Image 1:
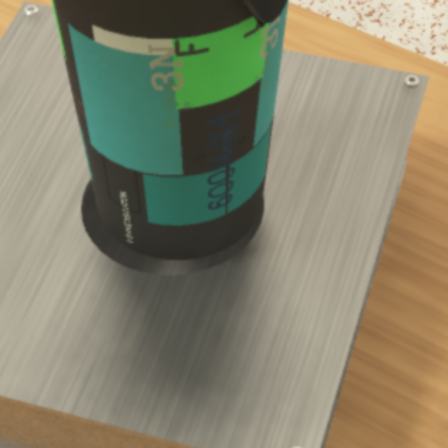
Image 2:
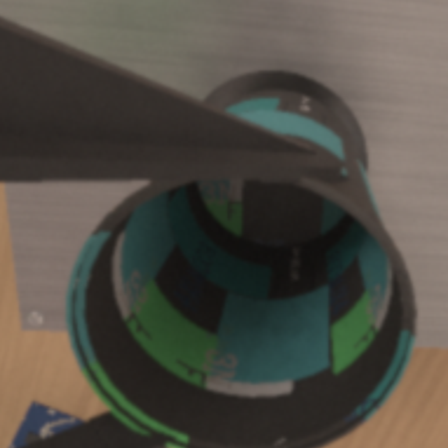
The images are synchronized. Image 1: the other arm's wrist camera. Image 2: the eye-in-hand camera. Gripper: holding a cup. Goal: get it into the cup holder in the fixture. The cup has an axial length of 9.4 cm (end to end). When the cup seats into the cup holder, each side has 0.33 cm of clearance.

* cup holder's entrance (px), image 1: (172, 203)
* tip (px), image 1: (179, 196)
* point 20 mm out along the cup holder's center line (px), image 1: (169, 154)
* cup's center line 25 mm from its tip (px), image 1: (176, 132)
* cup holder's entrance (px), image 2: (276, 162)
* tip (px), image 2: (278, 172)
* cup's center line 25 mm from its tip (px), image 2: (272, 199)
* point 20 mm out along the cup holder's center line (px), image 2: (272, 182)
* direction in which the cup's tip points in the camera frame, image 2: [-0.08, -0.38, 0.92]
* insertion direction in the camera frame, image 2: [-0.09, -0.38, 0.92]
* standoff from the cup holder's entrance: 2.9 mm
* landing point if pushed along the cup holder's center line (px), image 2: (278, 169)
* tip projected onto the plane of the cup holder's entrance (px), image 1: (180, 203)
